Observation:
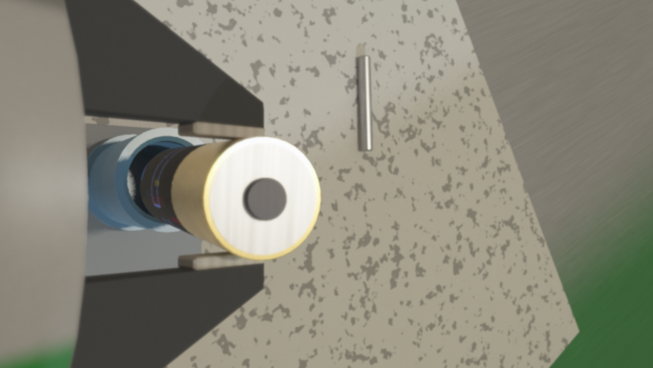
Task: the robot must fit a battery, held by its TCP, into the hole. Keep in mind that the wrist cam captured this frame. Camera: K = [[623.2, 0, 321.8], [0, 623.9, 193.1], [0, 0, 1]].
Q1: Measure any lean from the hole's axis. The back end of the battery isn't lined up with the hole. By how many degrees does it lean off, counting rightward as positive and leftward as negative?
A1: -4.0°
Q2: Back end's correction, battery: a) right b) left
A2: a
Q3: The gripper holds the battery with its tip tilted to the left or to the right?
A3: The tip is tilted to the right.
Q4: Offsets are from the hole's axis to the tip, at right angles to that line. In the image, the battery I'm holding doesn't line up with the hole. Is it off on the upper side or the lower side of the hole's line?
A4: lower
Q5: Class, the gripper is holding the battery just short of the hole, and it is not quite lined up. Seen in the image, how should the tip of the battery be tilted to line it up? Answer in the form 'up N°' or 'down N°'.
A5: down 2.2°
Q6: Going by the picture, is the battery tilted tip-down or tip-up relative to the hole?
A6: tip-up
